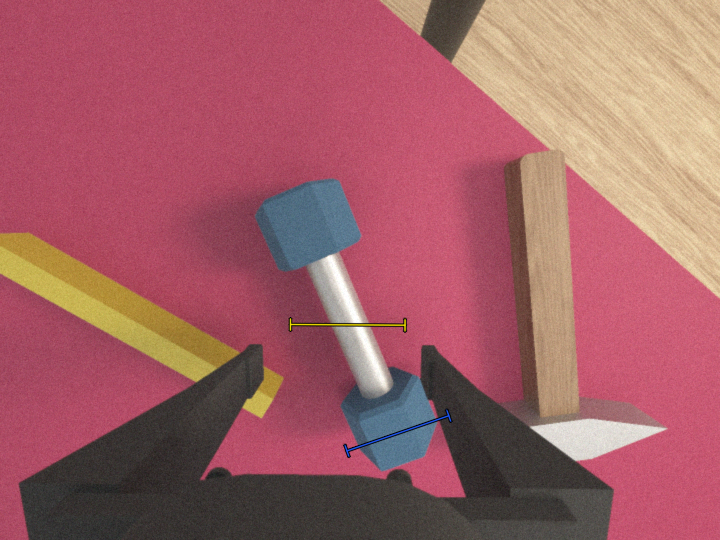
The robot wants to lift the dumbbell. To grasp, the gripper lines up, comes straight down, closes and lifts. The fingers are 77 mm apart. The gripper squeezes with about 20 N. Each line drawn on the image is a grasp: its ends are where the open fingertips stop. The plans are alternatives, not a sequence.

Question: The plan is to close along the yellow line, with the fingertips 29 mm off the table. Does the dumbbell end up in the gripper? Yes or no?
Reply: No

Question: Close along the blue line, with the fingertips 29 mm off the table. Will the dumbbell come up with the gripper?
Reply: No.
